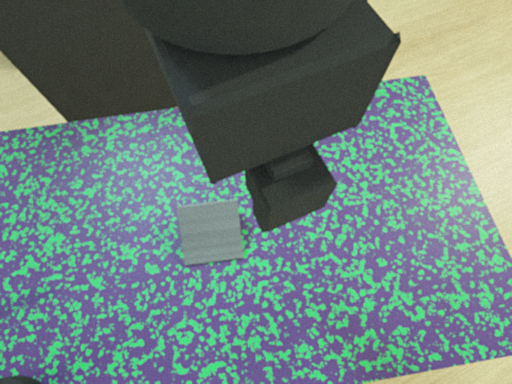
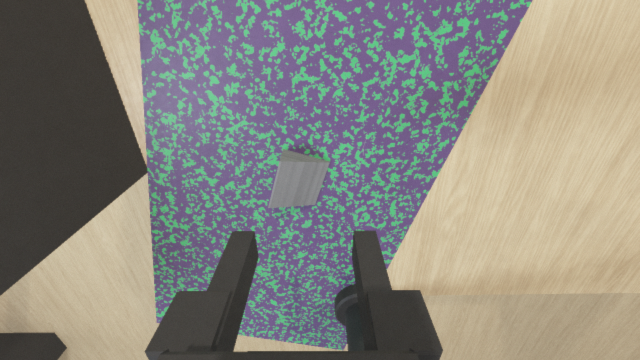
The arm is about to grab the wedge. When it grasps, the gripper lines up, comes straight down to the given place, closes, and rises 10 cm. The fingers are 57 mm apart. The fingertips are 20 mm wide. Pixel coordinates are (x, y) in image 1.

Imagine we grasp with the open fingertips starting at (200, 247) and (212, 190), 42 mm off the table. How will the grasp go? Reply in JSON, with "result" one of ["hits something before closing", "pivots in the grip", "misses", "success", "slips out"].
{"result": "misses"}
